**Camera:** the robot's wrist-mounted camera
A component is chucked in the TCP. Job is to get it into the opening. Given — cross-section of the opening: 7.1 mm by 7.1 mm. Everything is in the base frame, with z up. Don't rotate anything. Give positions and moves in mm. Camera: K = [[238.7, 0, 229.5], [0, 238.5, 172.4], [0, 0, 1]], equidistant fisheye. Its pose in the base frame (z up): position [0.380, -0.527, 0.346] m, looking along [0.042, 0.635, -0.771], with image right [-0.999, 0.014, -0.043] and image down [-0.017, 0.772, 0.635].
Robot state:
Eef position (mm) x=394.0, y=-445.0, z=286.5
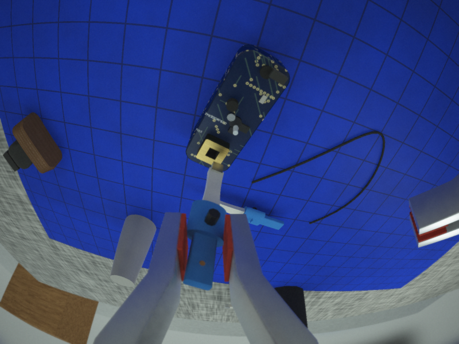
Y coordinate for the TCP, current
-445.0
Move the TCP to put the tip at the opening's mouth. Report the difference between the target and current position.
x=3.2, y=-3.9, z=-8.5
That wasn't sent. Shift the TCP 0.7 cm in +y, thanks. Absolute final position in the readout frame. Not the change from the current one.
x=394.0, y=-438.0, z=286.5
